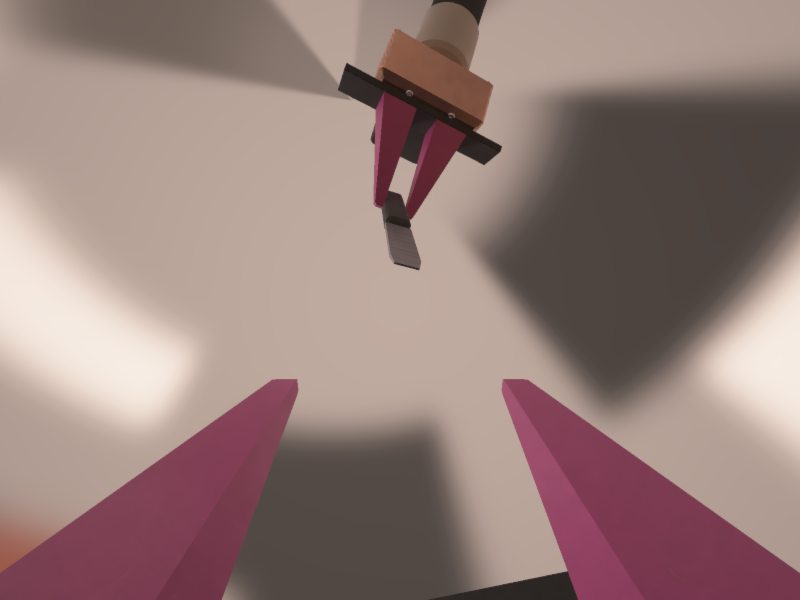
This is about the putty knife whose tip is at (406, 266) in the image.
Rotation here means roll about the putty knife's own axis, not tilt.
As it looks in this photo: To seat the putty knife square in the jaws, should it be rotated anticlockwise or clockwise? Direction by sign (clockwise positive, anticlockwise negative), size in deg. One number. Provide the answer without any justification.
8
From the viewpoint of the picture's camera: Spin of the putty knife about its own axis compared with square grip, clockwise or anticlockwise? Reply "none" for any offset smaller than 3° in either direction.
anticlockwise
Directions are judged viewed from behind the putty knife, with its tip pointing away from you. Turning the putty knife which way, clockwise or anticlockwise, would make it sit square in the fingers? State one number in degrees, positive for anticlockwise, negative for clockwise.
8
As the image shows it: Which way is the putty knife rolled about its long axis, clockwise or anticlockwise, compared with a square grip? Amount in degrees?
anticlockwise, 8°
